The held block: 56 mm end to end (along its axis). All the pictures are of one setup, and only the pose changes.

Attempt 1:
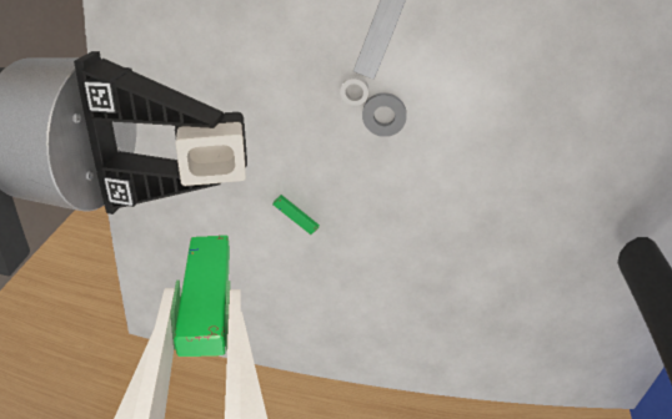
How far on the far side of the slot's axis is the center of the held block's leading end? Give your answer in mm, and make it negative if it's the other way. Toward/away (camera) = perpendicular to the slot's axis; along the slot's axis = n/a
2.1
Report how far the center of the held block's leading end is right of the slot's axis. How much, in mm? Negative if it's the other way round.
0.3
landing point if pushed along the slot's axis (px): (211, 165)
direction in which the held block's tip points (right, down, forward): [0.00, -0.38, 0.93]

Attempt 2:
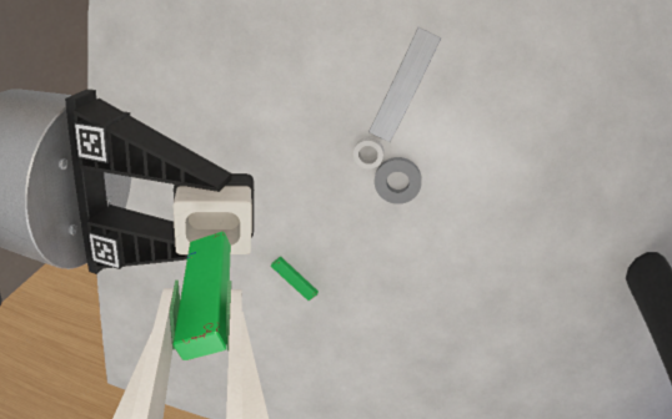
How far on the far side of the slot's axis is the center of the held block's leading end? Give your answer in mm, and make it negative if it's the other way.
-3.6
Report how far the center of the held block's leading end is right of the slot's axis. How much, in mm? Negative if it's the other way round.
-0.5
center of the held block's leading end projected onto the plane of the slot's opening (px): (212, 221)
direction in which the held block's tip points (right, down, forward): [0.00, -0.38, 0.93]

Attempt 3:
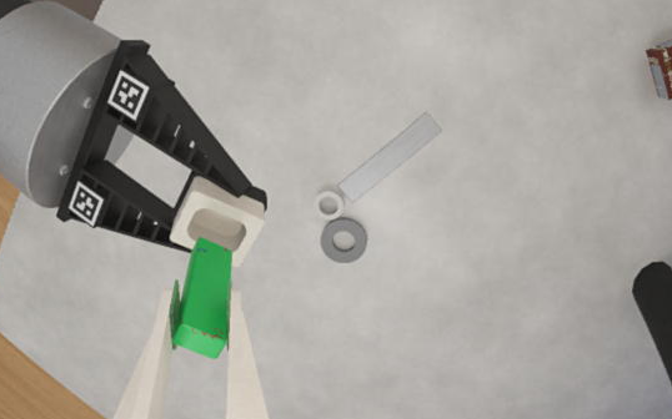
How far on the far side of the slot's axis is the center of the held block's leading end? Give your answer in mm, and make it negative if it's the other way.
2.1
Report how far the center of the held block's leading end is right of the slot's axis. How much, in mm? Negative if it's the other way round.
-0.8
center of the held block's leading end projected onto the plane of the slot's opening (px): (214, 235)
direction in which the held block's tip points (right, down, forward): [0.02, -0.30, 0.95]

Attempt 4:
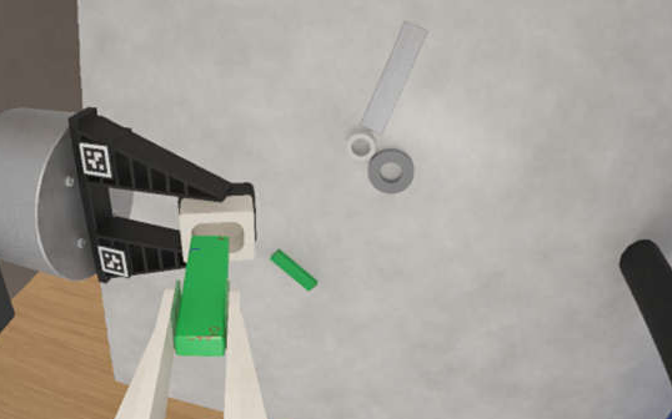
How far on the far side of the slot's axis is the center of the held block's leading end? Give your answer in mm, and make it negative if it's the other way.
-12.8
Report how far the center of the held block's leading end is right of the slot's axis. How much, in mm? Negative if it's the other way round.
-3.0
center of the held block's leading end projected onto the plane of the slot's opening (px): (210, 212)
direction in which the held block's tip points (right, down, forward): [0.00, -0.38, 0.93]

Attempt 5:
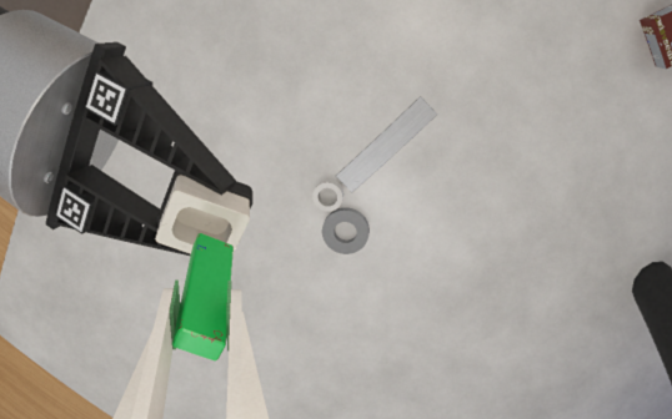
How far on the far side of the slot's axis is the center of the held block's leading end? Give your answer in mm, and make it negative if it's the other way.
1.3
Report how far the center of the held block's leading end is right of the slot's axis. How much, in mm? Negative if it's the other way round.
4.9
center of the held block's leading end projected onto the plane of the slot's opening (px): (214, 234)
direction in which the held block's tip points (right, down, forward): [0.02, -0.35, 0.94]

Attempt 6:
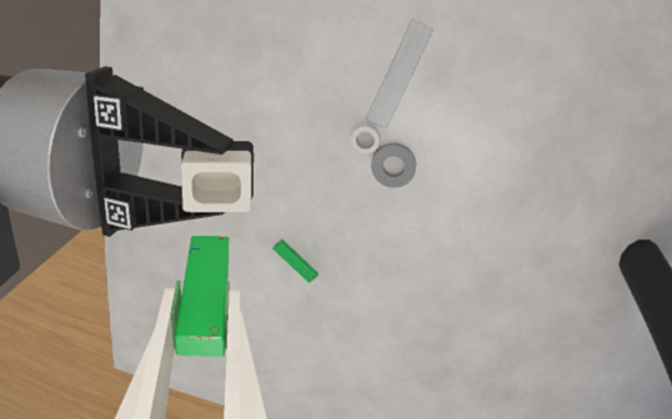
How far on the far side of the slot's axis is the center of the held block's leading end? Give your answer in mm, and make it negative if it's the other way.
0.0
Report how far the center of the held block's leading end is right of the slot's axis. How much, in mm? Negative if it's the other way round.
0.0
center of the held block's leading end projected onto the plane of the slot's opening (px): (216, 188)
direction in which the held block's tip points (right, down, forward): [0.00, -0.38, 0.93]

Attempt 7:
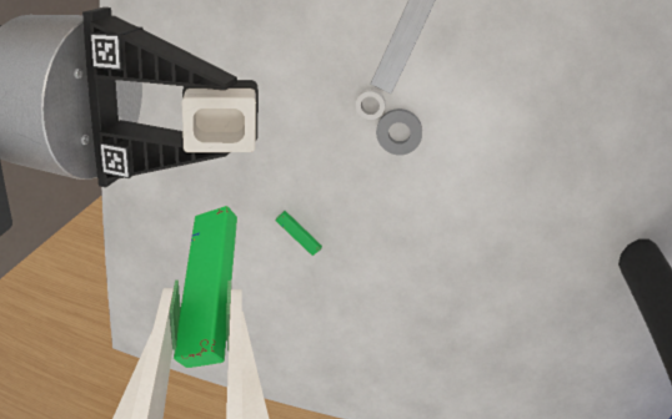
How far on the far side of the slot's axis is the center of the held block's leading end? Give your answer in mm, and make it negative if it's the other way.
16.3
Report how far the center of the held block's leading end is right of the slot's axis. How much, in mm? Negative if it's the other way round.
2.7
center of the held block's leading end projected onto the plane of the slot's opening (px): (221, 161)
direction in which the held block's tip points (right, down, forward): [0.06, -0.69, 0.72]

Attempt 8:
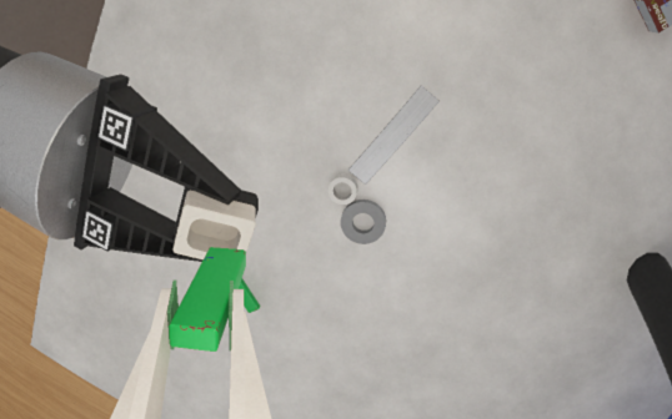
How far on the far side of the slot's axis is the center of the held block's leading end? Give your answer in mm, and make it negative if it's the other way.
-8.6
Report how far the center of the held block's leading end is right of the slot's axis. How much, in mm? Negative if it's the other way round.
6.0
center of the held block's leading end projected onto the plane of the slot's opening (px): (229, 221)
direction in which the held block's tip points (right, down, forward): [0.15, -0.23, 0.96]
